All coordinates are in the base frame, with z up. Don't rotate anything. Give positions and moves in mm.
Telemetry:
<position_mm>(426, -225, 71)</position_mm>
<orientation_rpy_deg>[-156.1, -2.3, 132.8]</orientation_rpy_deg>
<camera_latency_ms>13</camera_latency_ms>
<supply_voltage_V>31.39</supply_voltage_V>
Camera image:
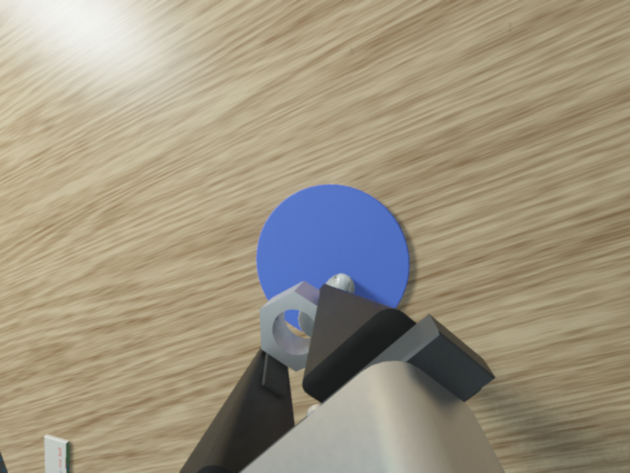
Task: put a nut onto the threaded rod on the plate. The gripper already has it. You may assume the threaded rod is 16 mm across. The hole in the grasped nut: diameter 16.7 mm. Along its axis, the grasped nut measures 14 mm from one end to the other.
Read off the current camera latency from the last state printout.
13 ms
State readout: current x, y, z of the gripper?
(426, -225, 71)
